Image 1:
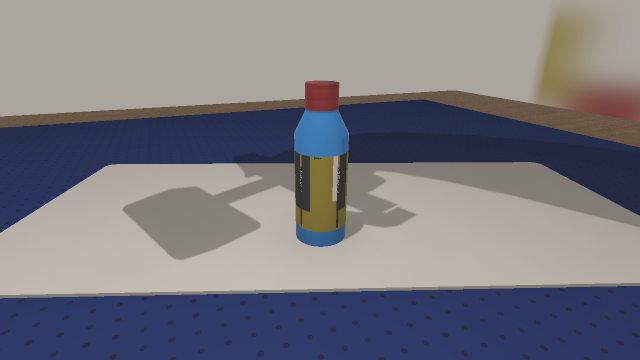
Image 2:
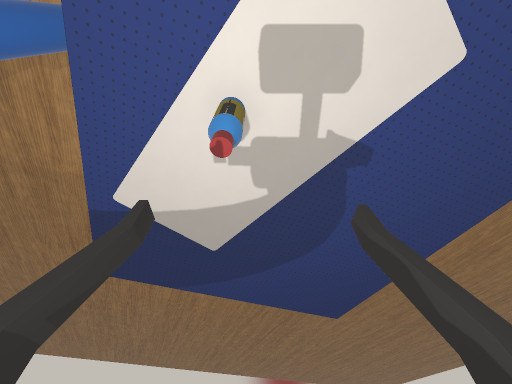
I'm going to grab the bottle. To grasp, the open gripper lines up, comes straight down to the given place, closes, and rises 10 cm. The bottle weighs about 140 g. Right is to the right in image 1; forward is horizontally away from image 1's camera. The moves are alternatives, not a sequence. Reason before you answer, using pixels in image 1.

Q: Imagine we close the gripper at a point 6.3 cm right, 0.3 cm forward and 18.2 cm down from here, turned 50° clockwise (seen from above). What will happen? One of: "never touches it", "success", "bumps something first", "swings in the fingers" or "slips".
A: Open fingertips: (314, 116) and (326, 96)
Their height above the table: 12.2 cm
Way in: clear.
The fingers overlap it by 1.8 cm from their tips.
Width at the pads: 2.7 cm
Once gripped, the pads press on it head-on.
Weight: about 140 g
Center of mass: (321, 174), 0.1 cm horizontally from the middle of where it's gripped
The pads can hold that.
Answer: success

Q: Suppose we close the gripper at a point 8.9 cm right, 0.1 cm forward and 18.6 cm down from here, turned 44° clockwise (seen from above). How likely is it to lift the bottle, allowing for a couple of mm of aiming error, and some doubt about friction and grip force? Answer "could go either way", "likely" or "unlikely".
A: Open fingertips: (357, 123) and (349, 101)
Their height above the table: 11.8 cm
Way in: clear.
Between the pads: nothing. They close 0.6 cm to the side of it.
Answer: unlikely

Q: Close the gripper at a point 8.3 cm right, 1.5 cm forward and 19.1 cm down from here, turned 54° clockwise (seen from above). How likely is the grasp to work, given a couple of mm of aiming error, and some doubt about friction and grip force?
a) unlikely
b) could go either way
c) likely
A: Open fingertips: (335, 126) and (349, 105)
Their height above the table: 11.2 cm
Way in: clear.
The fingers overlap it by 2.8 cm from their tips.
They meet a corner or a slope.
That's too steep for friction to hold.
Answer: a
